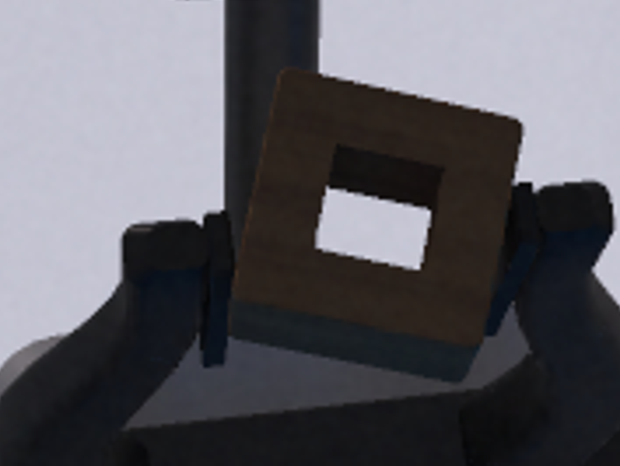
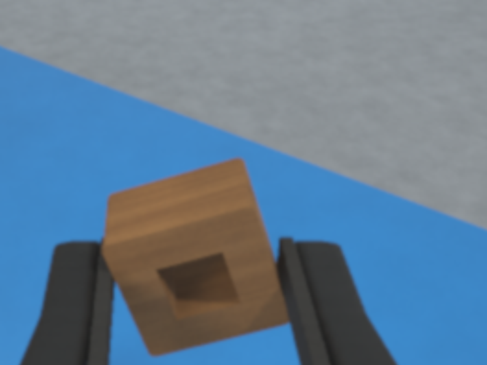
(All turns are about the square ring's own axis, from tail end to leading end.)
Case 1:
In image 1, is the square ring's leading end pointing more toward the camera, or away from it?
Toward
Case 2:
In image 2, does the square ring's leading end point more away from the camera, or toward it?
Away
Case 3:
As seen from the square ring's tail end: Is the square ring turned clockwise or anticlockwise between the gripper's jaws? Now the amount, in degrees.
19° anticlockwise
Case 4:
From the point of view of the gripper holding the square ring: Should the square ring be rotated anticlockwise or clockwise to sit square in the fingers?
Clockwise
